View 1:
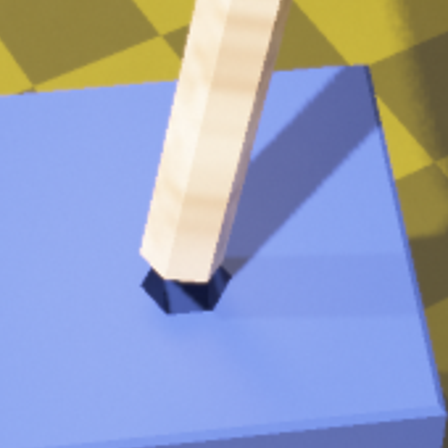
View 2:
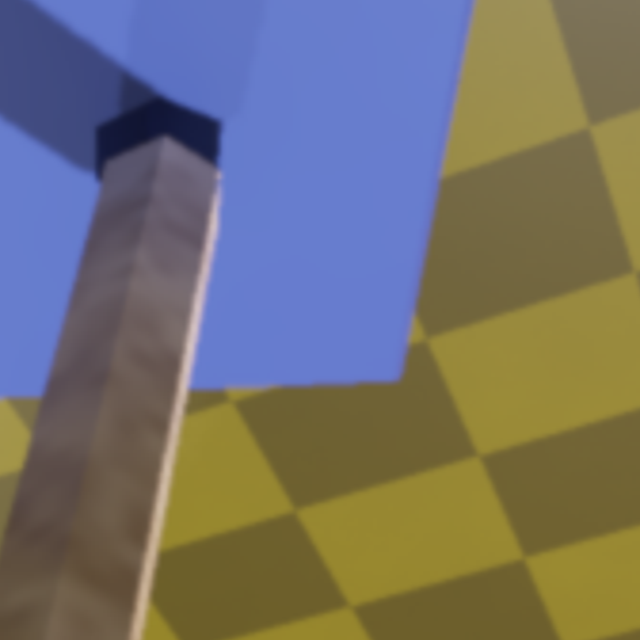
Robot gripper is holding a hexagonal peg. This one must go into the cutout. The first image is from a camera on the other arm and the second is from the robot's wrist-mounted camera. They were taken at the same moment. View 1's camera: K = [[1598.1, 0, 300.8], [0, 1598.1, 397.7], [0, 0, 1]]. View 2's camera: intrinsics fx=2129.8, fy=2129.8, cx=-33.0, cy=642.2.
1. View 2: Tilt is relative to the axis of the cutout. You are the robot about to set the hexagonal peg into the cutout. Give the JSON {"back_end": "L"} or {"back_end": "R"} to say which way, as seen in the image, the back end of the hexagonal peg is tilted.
{"back_end": "L"}
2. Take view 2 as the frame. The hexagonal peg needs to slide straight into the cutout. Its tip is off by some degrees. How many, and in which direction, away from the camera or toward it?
16 degrees, away from the camera.
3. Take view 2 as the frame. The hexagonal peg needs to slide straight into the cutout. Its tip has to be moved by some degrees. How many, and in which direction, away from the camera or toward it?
16 degrees, toward the camera.
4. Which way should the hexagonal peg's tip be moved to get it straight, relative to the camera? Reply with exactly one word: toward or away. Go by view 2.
toward
